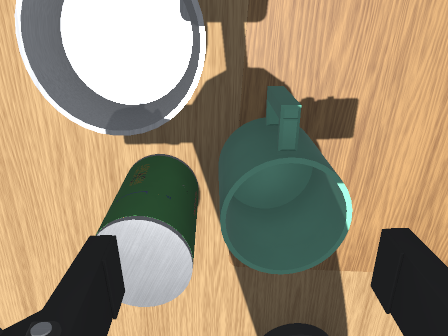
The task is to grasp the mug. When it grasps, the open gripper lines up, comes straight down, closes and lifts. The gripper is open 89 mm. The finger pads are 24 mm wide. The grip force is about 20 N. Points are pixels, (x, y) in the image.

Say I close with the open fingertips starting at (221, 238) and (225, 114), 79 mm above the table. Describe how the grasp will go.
A finger hits the mug on the way in.
